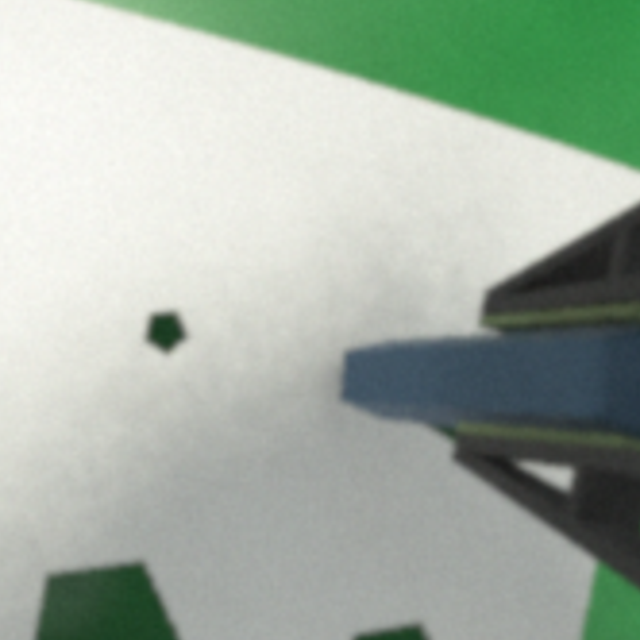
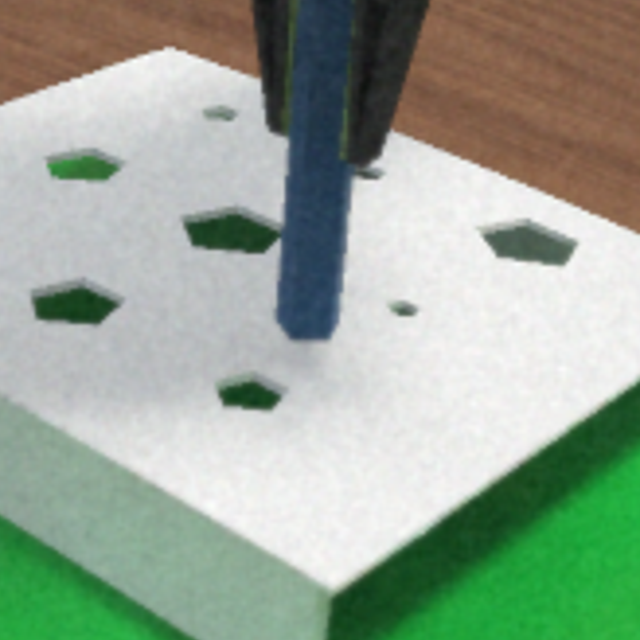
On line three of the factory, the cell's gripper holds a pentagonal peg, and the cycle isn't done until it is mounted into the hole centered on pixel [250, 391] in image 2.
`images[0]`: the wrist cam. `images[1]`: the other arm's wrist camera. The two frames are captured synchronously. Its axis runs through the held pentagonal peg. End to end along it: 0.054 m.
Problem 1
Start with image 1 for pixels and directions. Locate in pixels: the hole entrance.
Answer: [451, 397]
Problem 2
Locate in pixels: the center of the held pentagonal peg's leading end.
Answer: [372, 378]
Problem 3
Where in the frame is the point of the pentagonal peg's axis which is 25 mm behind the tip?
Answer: [468, 379]
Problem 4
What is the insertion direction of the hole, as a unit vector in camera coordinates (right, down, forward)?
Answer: [-0.33, 0.00, 0.95]
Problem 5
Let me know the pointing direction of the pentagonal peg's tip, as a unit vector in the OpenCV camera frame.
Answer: [-0.32, -0.01, 0.95]
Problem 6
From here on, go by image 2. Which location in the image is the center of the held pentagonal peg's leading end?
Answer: [307, 329]
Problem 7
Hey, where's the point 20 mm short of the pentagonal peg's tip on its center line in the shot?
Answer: [318, 201]
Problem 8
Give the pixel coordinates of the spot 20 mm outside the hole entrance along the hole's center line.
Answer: [260, 262]
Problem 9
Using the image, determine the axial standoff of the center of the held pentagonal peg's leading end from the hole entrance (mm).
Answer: 5 mm
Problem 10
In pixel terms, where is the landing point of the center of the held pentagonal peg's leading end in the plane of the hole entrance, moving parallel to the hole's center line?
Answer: [304, 359]
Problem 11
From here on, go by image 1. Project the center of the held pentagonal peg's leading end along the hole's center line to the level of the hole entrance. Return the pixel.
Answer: [357, 379]
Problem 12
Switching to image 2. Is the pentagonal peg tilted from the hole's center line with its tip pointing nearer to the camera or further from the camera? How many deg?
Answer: 0°
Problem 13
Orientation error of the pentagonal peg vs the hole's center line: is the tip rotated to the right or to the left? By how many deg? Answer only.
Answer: Right, 1°
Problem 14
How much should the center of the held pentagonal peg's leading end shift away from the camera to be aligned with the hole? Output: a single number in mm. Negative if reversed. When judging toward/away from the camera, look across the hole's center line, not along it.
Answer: -10
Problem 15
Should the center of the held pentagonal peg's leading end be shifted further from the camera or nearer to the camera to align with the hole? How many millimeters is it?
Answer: Nearer, 10 mm
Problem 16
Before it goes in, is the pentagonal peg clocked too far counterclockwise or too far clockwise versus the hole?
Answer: counterclockwise
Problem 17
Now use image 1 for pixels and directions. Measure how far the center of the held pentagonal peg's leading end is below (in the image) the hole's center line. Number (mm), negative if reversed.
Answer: -2
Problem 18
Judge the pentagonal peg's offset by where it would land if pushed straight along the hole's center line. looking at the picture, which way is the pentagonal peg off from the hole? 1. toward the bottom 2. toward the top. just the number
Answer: 2
